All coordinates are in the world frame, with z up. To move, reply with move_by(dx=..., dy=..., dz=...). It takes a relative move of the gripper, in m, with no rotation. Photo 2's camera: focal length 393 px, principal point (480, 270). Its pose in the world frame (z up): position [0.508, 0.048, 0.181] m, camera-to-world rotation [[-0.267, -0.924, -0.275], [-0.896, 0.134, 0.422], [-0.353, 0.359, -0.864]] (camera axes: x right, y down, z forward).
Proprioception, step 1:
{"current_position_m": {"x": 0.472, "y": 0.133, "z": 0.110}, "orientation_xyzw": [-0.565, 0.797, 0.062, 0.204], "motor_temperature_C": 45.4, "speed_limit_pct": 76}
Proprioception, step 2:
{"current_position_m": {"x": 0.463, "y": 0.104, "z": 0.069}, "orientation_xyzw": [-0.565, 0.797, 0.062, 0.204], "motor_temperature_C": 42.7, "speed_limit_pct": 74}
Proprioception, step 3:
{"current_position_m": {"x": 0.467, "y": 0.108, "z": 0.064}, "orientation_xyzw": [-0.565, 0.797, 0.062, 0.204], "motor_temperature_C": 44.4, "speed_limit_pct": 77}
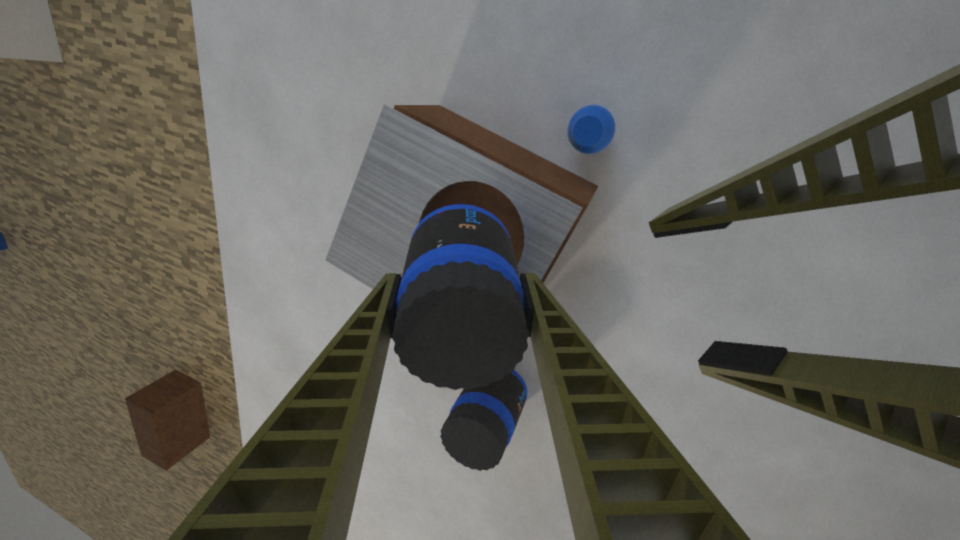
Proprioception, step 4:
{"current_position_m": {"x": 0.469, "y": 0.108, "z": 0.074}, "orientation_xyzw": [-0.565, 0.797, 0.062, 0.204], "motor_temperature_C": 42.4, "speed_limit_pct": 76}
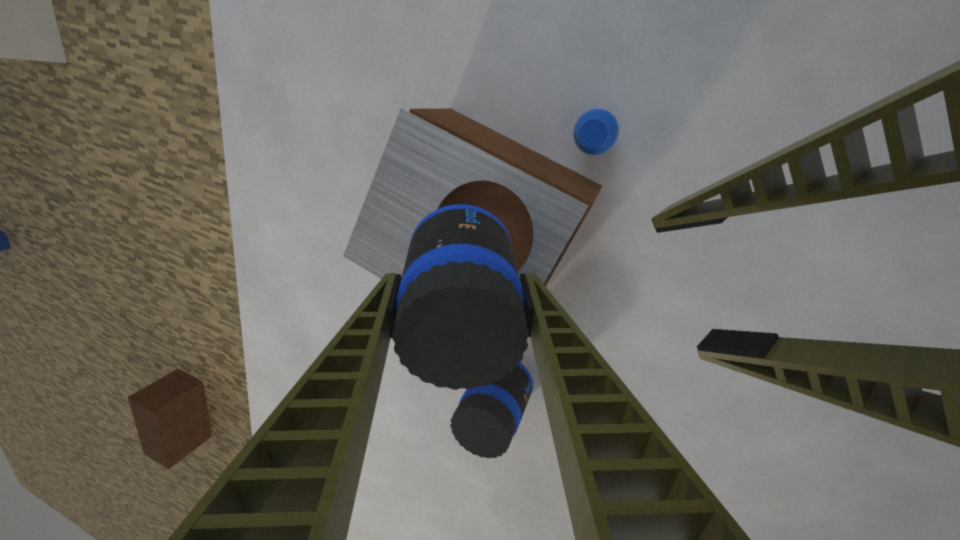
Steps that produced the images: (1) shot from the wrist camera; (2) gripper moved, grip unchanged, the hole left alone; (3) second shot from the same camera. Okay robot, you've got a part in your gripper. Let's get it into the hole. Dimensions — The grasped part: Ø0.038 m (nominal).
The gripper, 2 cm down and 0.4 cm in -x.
move_by(dx=-0.004, dy=0.000, dz=-0.020)
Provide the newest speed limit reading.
76%
